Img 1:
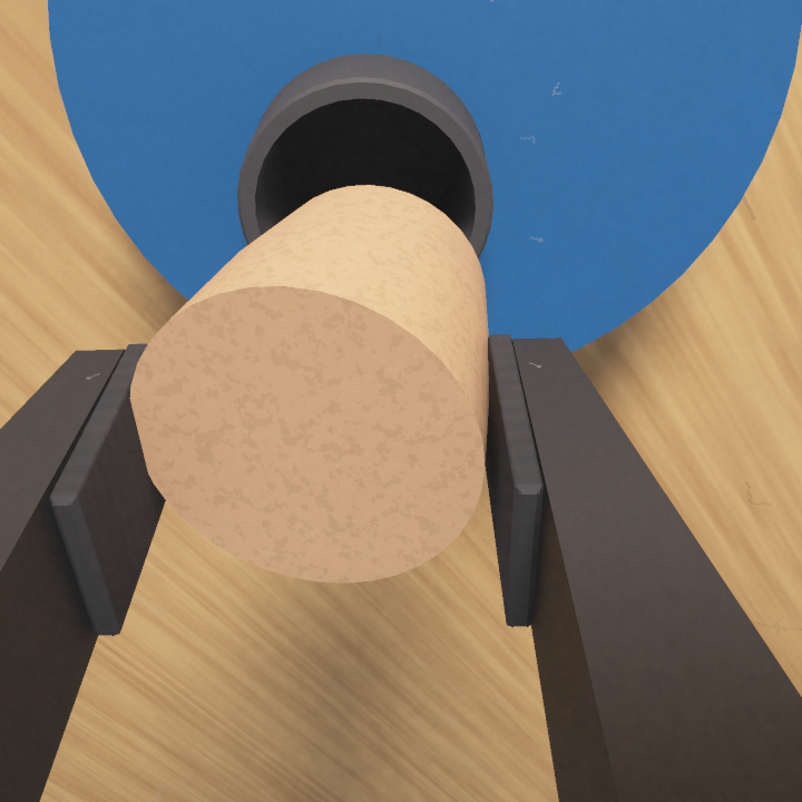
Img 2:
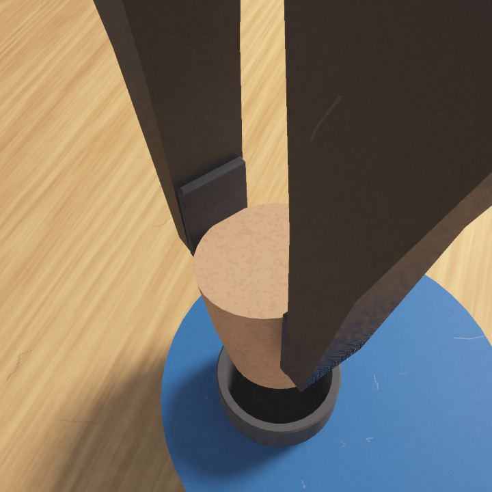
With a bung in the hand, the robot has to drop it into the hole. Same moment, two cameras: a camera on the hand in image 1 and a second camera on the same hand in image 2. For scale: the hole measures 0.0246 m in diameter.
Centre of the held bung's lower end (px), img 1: (374, 293)
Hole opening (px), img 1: (365, 211)
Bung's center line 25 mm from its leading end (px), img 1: (302, 451)
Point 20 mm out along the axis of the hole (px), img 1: (358, 292)
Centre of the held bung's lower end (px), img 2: (281, 340)
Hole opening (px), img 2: (278, 369)
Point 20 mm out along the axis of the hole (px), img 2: (280, 330)
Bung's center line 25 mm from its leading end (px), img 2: (269, 255)
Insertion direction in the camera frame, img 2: [0.03, 0.58, 0.82]
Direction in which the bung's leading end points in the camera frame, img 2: [0.13, 0.69, 0.71]
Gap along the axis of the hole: 18.6 mm
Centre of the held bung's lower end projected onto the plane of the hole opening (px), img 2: (279, 376)
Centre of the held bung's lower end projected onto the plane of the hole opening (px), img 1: (378, 217)
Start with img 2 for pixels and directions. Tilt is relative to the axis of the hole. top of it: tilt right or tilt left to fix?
right
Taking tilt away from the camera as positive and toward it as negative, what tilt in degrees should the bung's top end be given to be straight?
-8°
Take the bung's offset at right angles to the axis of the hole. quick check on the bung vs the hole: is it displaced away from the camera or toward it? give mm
toward the camera, 1.6 mm
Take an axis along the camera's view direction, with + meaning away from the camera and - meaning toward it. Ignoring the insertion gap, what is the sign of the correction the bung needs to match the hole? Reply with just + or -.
+
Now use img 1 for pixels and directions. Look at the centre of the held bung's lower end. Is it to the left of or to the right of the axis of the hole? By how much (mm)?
Right, 1.5 mm
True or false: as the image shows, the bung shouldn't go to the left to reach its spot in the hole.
False
